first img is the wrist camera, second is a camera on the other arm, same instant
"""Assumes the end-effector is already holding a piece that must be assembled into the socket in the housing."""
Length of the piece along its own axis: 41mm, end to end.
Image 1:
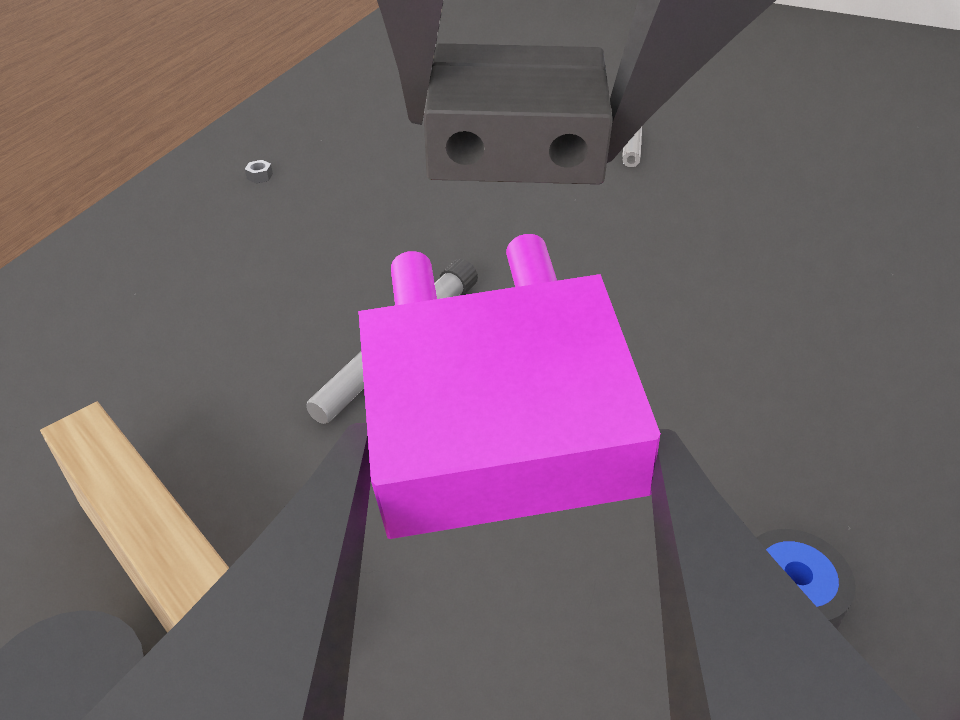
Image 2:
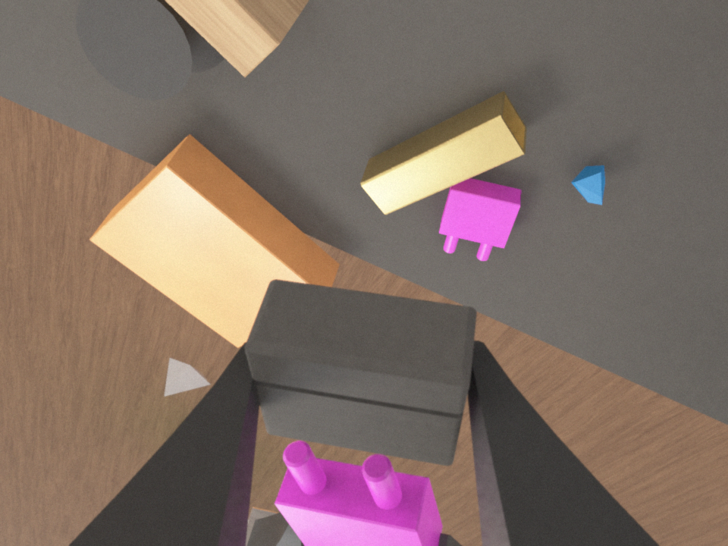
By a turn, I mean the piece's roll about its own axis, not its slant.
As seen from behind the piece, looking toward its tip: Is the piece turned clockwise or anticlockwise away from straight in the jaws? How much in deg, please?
anticlockwise, 3°
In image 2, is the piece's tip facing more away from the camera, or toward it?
toward
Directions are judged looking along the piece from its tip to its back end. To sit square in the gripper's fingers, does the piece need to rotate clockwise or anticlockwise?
anticlockwise
